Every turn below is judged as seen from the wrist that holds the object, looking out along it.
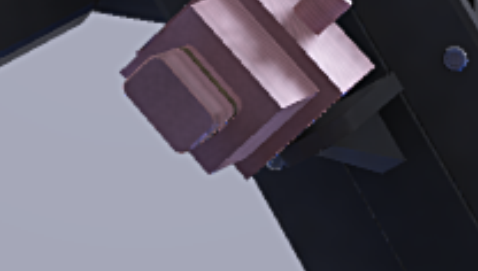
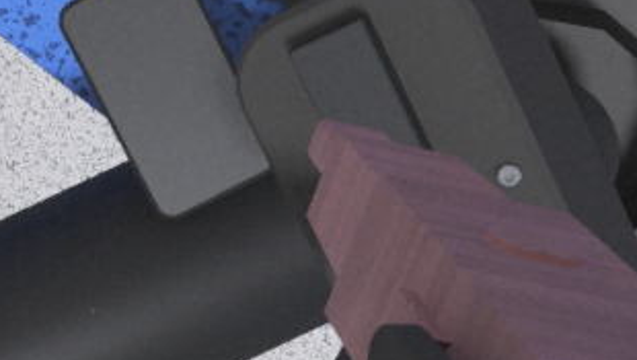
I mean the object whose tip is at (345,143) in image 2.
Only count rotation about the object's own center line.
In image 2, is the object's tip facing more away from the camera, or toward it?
Away

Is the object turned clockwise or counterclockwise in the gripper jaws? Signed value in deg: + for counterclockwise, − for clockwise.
-13

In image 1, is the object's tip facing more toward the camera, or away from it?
Toward
